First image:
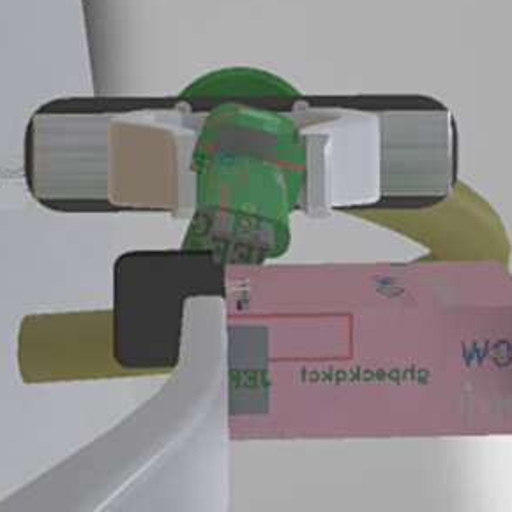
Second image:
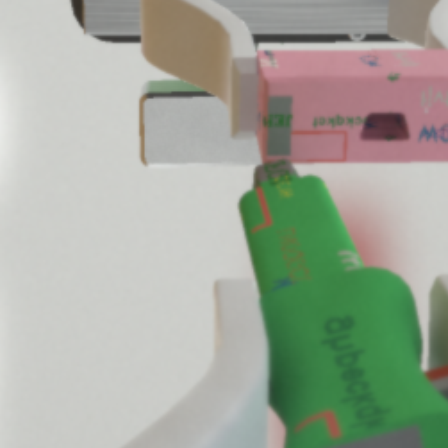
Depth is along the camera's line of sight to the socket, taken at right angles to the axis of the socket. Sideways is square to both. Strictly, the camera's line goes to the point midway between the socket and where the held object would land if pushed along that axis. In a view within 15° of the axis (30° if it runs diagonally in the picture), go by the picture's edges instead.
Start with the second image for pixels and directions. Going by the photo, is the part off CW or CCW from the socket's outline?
It's off 13.9° CCW.

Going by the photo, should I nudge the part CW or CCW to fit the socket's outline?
Nudge it 13.9° CW.

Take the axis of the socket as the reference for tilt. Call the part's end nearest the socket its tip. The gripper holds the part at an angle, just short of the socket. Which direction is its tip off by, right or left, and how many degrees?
Left, 2.8 degrees

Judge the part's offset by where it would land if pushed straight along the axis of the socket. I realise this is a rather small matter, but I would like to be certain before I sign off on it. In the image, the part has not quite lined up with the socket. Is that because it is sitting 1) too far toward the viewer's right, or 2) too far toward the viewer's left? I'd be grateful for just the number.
2

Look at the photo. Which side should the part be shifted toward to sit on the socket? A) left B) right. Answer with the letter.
B
